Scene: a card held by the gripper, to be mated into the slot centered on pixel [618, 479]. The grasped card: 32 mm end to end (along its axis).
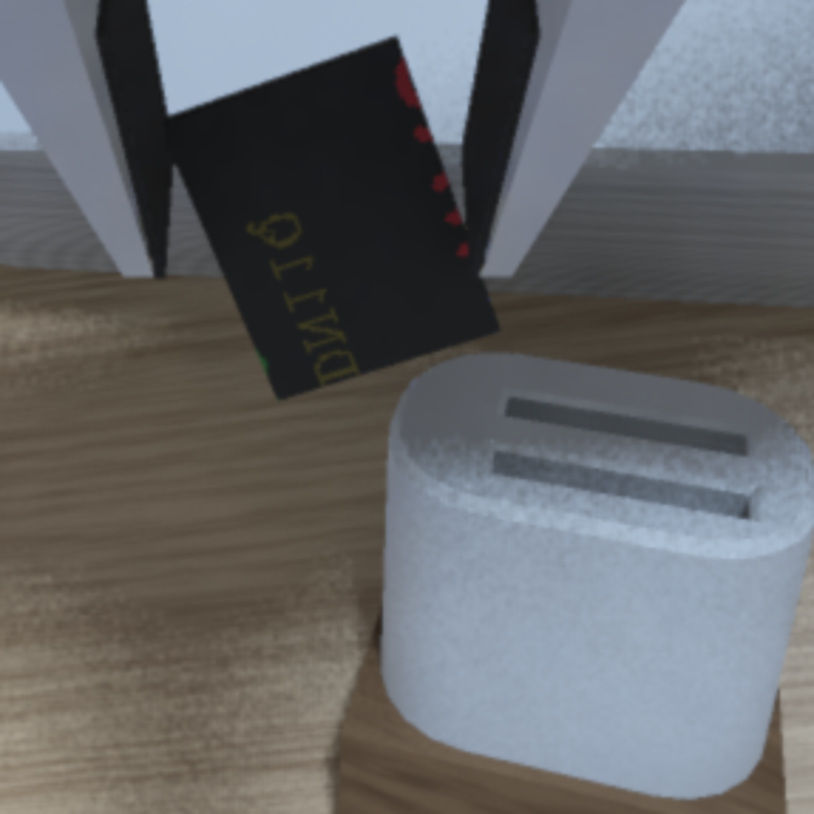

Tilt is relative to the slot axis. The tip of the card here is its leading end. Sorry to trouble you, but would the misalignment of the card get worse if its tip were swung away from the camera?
No
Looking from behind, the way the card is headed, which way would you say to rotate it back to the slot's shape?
Clockwise.
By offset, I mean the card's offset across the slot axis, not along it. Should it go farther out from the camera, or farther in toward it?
Farther in toward the camera, 1 mm.
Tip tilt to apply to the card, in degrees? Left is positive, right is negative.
+21°
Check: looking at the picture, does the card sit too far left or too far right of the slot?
Too far left
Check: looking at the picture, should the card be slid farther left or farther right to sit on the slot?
Farther right
